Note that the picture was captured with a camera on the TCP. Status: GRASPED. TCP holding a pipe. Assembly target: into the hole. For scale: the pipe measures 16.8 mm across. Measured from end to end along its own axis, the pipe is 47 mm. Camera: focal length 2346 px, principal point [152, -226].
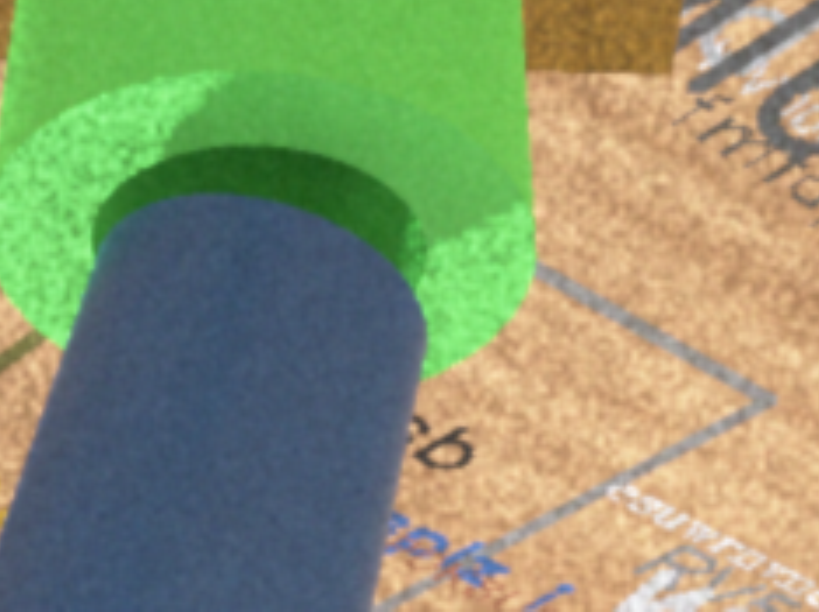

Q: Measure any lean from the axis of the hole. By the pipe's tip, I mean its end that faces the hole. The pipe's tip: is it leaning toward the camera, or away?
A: away

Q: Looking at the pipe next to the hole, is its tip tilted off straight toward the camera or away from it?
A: Its tip is tilted off away from the camera.

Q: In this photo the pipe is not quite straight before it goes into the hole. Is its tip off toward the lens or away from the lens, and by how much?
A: Away from the lens, 2°

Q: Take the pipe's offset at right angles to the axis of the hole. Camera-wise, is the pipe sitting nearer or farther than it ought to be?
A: nearer

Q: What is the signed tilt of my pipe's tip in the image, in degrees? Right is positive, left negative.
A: 11°
